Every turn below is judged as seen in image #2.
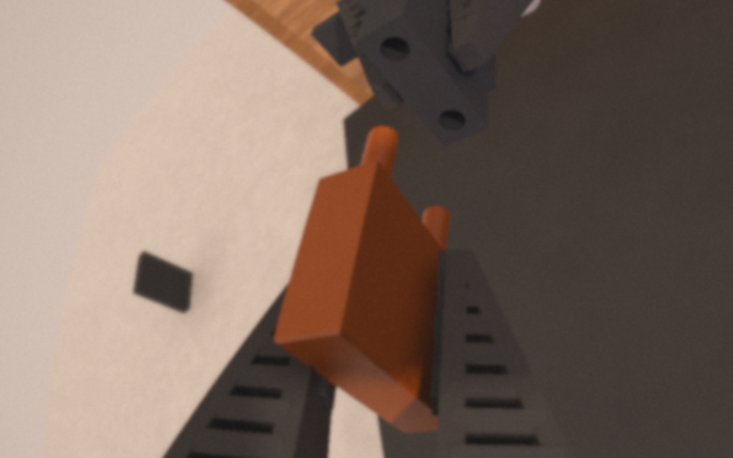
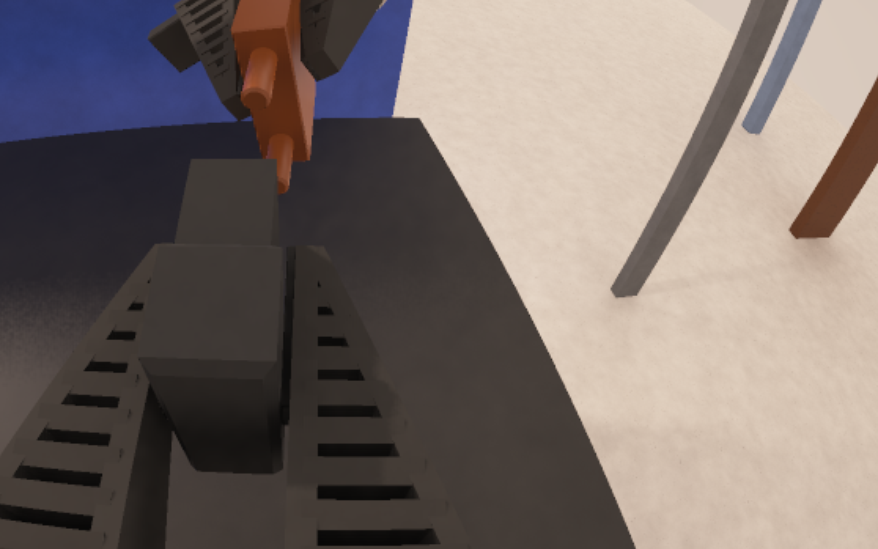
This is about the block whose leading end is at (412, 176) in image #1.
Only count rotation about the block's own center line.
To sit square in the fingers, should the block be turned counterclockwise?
yes
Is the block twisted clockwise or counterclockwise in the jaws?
clockwise
